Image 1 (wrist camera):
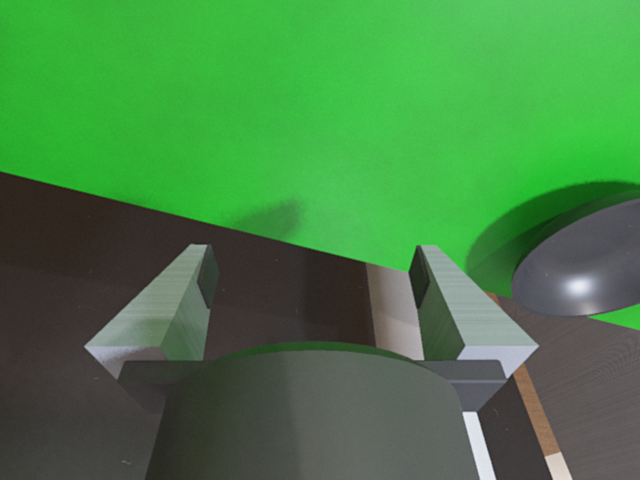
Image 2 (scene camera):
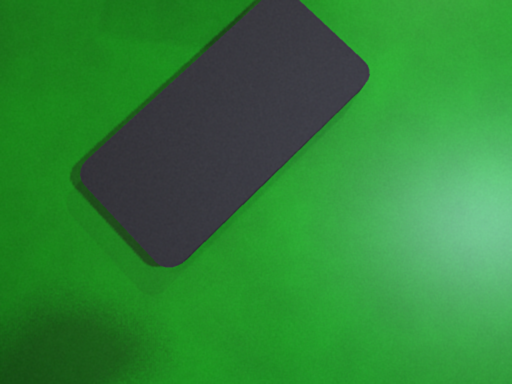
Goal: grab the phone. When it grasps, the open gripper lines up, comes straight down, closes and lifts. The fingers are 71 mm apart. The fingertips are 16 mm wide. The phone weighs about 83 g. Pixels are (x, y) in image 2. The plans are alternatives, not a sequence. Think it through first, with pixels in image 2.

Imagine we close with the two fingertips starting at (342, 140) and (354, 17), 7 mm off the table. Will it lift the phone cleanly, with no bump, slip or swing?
Way in: clear.
The fingers overlap it by 2 mm from their tips.
They meet a corner or a slope.
That's too steep for friction to hold.
Answer: No

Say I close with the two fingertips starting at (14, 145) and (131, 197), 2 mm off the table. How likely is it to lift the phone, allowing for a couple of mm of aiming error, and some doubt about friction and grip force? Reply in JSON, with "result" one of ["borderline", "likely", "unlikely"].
Way in: a finger hits the phone at (134, 183).
Answer: {"result": "unlikely"}
